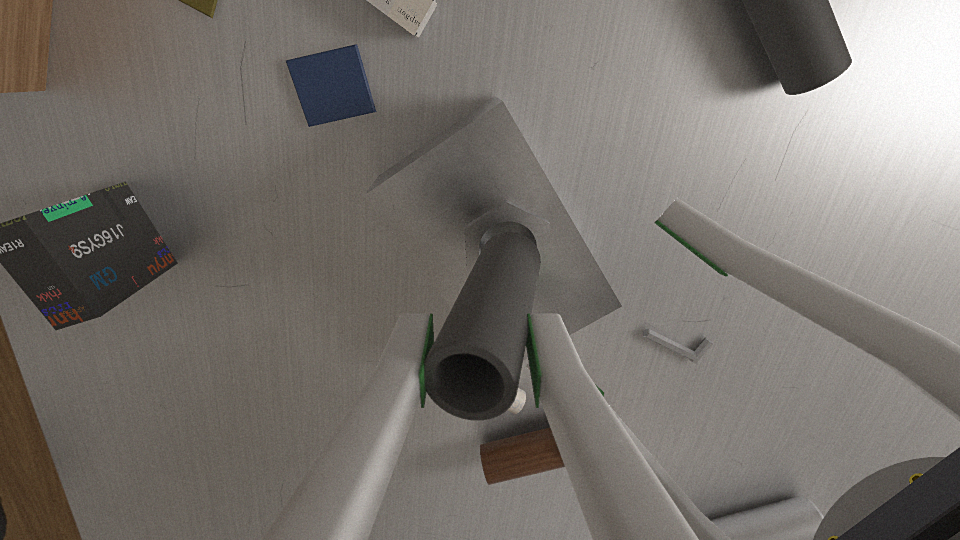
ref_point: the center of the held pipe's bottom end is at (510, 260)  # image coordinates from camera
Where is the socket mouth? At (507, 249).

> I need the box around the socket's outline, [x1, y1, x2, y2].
[478, 221, 536, 275]
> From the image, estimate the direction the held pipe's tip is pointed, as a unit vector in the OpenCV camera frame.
[0.19, -0.41, 0.89]
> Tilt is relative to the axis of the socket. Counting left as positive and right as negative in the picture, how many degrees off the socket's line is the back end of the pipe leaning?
13°
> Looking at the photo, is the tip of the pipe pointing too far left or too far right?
It's pointing too far right.
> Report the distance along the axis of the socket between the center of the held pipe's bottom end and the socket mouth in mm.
9.3 mm
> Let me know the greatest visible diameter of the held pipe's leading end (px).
60
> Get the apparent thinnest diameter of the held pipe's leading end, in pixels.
55
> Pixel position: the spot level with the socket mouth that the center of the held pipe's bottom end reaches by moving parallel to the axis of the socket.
(508, 252)
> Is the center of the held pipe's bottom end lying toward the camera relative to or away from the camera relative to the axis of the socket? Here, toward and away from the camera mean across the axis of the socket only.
Away
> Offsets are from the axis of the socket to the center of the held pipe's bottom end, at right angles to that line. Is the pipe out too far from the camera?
Yes
